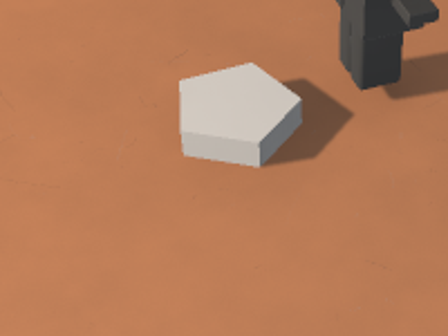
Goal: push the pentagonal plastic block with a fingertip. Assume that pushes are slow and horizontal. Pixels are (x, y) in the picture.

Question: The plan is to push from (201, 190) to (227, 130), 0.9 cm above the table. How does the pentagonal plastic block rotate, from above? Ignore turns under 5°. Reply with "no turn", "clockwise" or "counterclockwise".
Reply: no turn
